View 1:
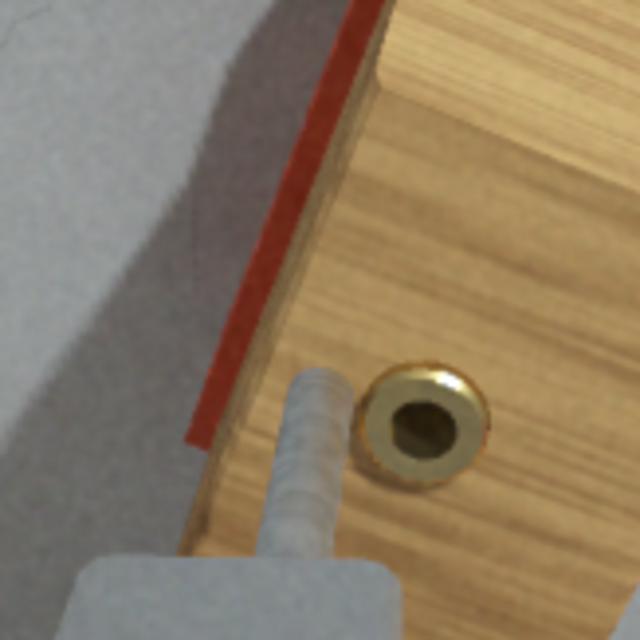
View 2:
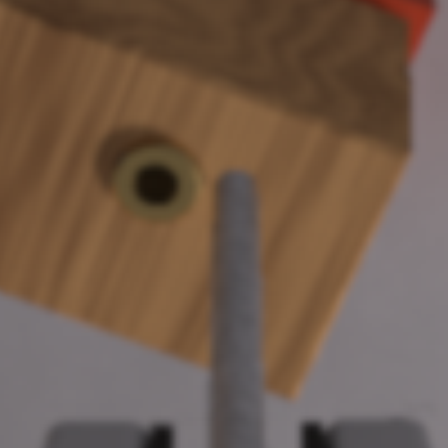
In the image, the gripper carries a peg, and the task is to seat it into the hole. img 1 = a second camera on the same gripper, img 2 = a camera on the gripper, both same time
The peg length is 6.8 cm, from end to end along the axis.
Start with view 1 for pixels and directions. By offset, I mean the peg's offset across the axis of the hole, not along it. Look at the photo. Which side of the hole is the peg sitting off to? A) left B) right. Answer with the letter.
A
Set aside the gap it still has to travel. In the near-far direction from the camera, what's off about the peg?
It's too near the camera.
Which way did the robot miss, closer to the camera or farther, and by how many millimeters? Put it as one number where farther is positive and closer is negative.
-7.1 mm
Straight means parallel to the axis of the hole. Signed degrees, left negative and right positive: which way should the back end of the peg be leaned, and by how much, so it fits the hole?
-2°
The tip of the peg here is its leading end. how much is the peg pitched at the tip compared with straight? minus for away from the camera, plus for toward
-5°
